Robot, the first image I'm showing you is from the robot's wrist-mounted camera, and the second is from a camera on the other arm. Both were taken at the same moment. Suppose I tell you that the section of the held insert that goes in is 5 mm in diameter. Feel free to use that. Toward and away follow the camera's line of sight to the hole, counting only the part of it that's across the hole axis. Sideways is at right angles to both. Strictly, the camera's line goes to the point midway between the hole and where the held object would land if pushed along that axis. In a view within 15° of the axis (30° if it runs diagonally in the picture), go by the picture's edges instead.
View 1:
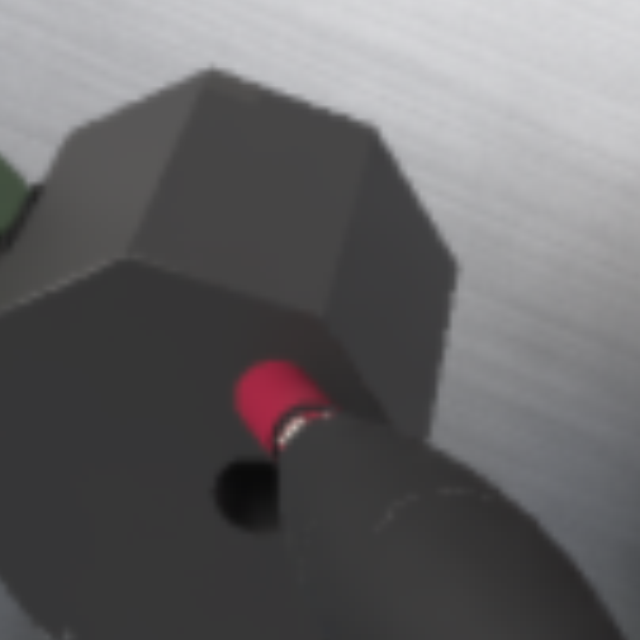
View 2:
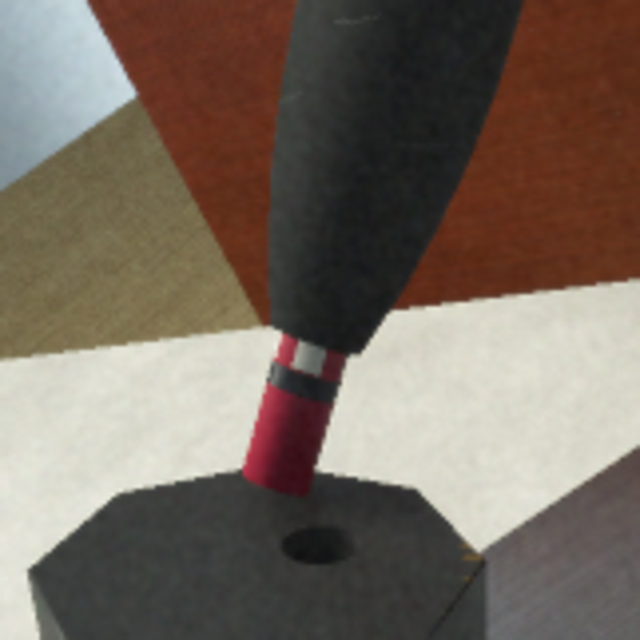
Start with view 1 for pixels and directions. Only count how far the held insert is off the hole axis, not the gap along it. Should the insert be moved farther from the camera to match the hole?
Yes

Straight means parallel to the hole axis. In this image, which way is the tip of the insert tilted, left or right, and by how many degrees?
Left, 23 degrees

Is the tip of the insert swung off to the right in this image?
No.

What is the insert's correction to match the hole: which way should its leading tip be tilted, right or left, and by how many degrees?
Right, 23 degrees
